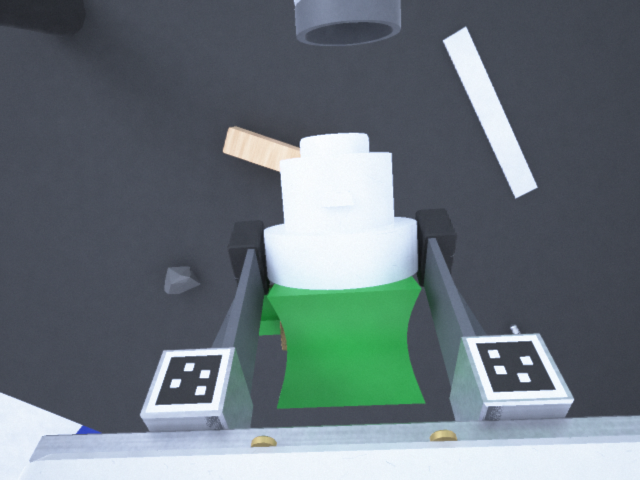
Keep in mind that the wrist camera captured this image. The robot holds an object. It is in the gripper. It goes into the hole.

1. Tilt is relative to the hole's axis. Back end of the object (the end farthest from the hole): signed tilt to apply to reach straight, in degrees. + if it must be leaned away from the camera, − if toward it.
5°
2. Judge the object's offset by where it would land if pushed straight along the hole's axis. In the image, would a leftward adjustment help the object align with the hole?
No
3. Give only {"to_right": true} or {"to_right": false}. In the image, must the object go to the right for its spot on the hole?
{"to_right": true}
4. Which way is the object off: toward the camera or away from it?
Away from the camera, 9.4 mm.
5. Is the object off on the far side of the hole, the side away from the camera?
Yes
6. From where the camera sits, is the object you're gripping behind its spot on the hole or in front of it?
Behind
